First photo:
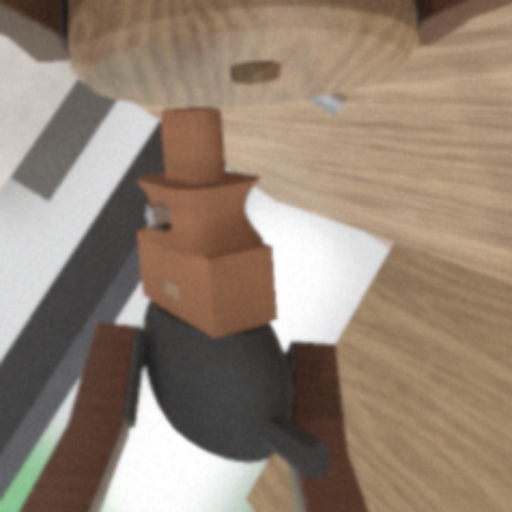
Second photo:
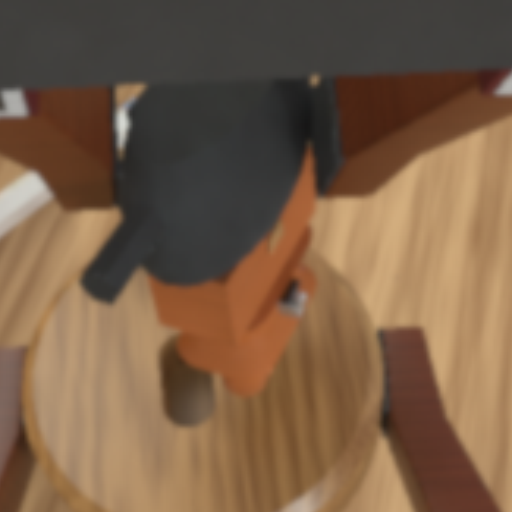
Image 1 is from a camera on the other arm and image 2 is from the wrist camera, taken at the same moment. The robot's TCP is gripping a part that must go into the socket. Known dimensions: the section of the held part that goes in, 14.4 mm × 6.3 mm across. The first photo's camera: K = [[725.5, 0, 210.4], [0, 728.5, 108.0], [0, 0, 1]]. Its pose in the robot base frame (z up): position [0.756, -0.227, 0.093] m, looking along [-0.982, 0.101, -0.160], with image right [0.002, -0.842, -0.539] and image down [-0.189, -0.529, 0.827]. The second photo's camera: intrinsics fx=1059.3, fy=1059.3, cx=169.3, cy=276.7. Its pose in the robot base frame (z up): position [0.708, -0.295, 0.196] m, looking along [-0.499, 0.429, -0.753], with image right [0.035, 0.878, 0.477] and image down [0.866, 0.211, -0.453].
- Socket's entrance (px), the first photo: (255, 72)
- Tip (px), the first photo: (189, 109)
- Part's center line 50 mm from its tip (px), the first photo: (214, 408)
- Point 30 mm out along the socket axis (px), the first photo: (268, 258)
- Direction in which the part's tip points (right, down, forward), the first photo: [-0.08, -1.00, -0.05]
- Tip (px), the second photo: (256, 361)
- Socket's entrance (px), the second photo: (186, 378)
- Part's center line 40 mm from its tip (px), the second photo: (223, 159)
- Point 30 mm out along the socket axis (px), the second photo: (160, 285)
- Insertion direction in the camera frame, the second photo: [0.13, 0.49, 0.86]
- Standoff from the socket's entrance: 6 mm
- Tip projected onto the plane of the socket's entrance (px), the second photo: (258, 376)
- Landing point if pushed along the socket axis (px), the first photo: (188, 75)
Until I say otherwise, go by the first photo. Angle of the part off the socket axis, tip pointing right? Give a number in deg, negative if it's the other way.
-1
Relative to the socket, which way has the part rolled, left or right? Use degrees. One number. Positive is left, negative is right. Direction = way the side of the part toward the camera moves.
-30
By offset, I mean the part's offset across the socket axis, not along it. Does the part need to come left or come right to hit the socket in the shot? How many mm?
Right, 11 mm
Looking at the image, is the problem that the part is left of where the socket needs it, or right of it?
It's left of it.
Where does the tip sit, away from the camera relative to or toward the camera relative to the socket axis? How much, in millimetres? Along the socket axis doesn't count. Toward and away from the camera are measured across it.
Toward, 1 mm
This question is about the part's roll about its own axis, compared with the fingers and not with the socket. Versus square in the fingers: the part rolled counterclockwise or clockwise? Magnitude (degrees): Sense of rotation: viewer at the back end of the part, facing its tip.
Clockwise, 32°
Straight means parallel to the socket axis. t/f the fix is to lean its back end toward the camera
true
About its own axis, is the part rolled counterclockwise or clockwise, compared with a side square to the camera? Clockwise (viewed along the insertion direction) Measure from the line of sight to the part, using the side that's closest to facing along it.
Clockwise
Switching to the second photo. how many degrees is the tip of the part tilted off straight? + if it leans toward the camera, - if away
+14°
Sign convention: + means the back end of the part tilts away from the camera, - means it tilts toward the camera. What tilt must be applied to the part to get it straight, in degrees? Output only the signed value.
-14
